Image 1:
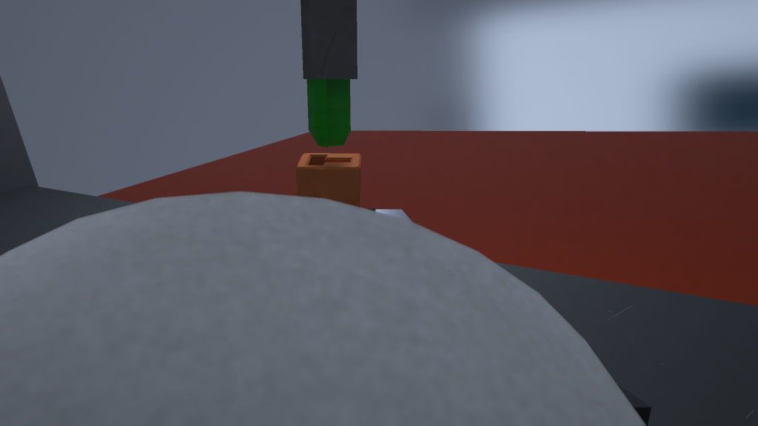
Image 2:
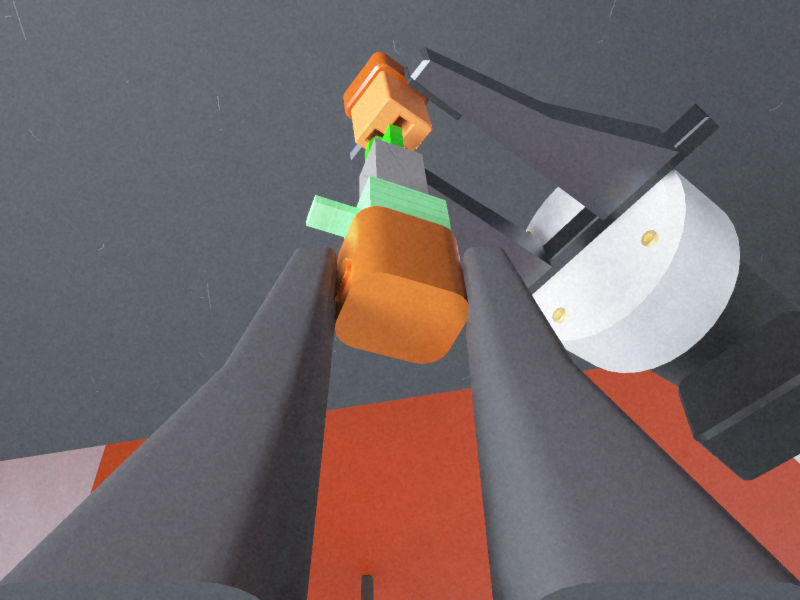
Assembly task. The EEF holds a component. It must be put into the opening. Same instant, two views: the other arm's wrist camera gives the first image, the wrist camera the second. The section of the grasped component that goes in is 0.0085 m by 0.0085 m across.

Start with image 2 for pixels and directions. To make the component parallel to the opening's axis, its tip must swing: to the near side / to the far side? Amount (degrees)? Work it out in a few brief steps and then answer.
If it were straight, the component would be seen about 29° from end-on
It's seen about 26° from end-on
Its back end leans 29 - 26 = 3° to the near side, so its tip points to the far side
Answer: near side, 3°
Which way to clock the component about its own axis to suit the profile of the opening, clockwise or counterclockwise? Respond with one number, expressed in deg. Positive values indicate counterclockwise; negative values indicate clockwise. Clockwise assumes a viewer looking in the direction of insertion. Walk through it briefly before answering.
Across its tip, its midline runs from (377, 132) to (398, 139)
Matched to the opening, that would run from (379, 129) to (397, 142)
So it's rolled about 16° counterclockwise
Answer: -16
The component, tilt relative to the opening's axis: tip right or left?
right
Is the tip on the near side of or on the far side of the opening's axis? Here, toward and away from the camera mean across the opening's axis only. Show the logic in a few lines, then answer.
Image 2: tip at (388, 135), opening at (394, 135)
Image 1: tip at (330, 145), opening at (329, 159)
Let g be the gap along the axis, d the offset away from image 2's camera, and s the offset to the right in image 2
s ≈ -1.3 mm
In image 2 it looks -0.2 mm out along the axis: 0.48 g + 0.88 d + 0.01 s = -0.2
In image 1 it looks 3.2 mm out along the axis: 0.97 g - 0.16 d - 0.17 s = 3.2
Solving: g = 2.8 mm, d = -1.7 mm
Answer: near side
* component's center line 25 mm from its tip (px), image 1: (328, 28)
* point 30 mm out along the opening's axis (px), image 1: (326, 15)
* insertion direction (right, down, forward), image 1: [-0.01, 0.94, 0.33]
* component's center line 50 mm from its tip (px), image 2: (397, 263)
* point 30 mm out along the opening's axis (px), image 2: (410, 207)
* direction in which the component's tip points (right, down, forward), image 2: [-0.05, -0.64, 0.77]
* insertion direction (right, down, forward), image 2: [-0.12, -0.67, 0.74]
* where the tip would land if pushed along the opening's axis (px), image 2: (387, 130)
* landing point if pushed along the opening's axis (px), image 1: (331, 157)
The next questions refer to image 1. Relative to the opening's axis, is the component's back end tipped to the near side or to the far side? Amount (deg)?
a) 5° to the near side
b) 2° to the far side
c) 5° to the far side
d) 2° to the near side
c
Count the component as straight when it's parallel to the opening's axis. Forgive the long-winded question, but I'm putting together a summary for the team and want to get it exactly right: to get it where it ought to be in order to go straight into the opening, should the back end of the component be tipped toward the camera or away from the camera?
Toward
